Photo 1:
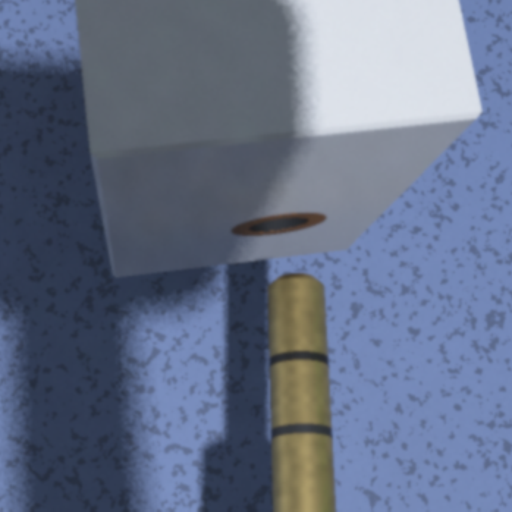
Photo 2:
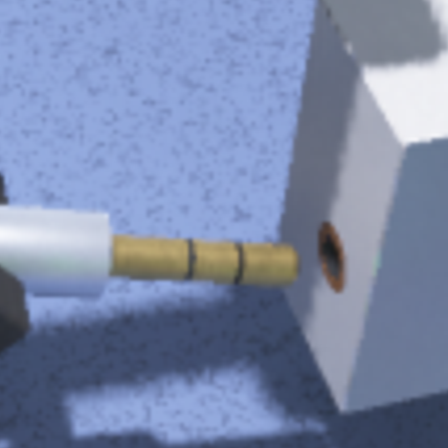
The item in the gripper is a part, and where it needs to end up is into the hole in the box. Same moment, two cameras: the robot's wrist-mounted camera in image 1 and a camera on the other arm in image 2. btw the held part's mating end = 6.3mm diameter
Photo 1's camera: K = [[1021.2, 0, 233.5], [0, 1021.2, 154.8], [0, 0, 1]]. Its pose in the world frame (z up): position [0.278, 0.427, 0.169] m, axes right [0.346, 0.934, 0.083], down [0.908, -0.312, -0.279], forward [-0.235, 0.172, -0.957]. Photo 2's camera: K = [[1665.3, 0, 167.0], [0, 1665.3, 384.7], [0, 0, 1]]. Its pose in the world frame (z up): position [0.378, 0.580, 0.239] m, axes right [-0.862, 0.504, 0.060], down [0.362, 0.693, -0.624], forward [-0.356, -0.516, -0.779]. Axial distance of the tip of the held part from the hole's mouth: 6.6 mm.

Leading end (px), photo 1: (295, 279)
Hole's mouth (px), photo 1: (278, 224)
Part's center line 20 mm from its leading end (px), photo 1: (302, 465)
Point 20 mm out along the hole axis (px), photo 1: (305, 404)
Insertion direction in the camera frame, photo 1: [-0.13, -0.95, 0.27]
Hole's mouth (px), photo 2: (331, 257)
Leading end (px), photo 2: (293, 266)
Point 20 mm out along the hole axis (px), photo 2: (206, 281)
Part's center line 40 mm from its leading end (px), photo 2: (31, 252)
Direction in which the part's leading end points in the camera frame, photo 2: [0.95, 0.03, 0.30]
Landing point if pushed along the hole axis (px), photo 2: (334, 258)
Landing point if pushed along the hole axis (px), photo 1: (287, 222)

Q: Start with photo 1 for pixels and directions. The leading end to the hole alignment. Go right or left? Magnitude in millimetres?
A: Left, 1 mm

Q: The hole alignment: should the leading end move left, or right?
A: Left

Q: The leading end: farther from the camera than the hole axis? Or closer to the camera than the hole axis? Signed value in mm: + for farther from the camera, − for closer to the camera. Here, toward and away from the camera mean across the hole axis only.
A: 0

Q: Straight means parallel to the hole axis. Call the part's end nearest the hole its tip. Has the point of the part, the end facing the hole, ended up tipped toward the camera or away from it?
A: Away from it

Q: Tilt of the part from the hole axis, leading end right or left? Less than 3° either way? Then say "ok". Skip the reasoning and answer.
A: Right

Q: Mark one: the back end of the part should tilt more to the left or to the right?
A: right
